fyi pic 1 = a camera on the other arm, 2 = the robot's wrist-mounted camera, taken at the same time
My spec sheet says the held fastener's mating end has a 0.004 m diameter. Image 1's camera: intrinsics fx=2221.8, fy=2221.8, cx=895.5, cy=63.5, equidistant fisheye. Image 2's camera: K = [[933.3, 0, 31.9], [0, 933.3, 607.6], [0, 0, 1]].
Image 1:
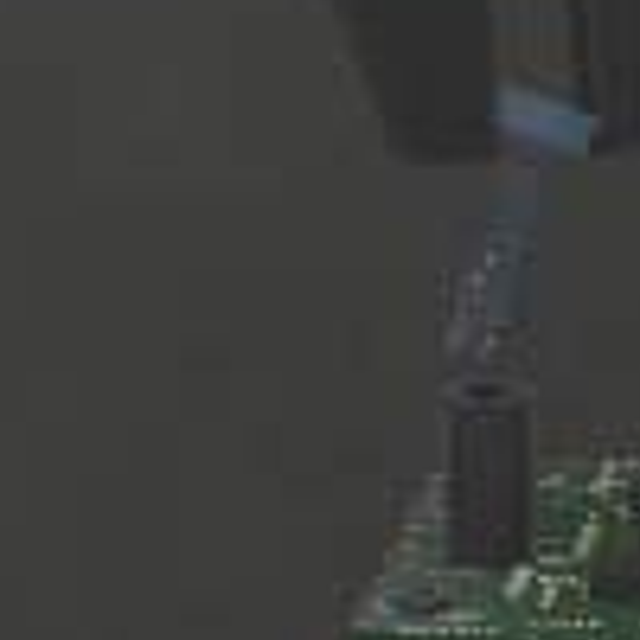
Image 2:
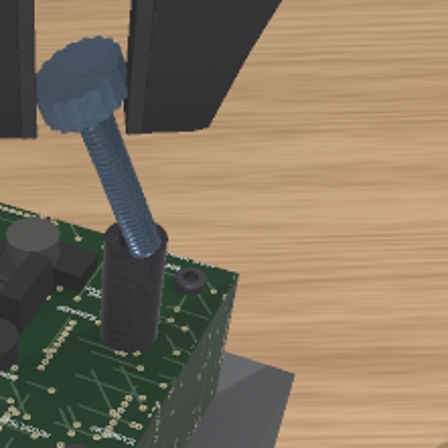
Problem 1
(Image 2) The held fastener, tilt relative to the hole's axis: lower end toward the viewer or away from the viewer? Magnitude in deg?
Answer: away, 6 deg
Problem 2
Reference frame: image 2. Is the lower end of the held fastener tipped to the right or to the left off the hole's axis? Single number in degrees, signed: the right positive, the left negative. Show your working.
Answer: Lower end at [145, 246]
20 mm back along its center line: [87, 101]
If it were straight, that would be at [160, 78]
The difference has a component of 70.6 px to the left
At about 9.79 px/mm, that's 70.6 / 9.79 = 7.2 mm
Its back end leans asin(7.2 / 20) = 21° that way, so its lower end points to the right
So: +21
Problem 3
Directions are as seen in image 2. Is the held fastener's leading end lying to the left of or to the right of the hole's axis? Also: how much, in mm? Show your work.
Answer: Lower end at [145, 246], hole at [135, 238]
Gap along the axis ≈ 2.2 mm
Pushed straight in, it lands at [144, 262]
Its miss has a component of 10.2 px to the right
Scale that way ≈ 8.13 px/mm
Offset = 10.2 / 8.13 = 1.3 mm
So: right, 1.3 mm
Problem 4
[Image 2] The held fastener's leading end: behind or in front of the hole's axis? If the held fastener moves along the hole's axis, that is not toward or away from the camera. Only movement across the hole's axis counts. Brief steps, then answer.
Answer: Image 2: lower end at [145, 246], hole at [135, 238]
Image 1: lower end at [462, 354], hole at [487, 391]
Let g be the gap along the axis, d the offset away from image 2's camera, and s the offset to the right in image 2
s ≈ 1.3 mm
In image 2 it looks -0.9 mm out along the axis: 0.8 g + 0.6 d = -0.9
In image 1 it looks 3.3 mm out along the axis: 0.96 g - 0.27 d - 0.06 s = 3.3
Solving: g = 2.3 mm, d = -4.5 mm
So: in front
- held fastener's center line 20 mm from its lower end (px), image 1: [534, 140]
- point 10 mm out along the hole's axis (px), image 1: [485, 279]
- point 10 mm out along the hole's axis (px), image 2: [141, 163]
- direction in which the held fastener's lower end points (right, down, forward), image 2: [0.39, 0.43, 0.81]
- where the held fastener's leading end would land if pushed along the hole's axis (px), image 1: [462, 379]
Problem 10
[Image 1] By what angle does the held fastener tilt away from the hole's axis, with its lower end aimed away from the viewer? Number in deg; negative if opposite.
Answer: -10
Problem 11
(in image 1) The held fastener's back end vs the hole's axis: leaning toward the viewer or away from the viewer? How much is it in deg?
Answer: away, 10 deg
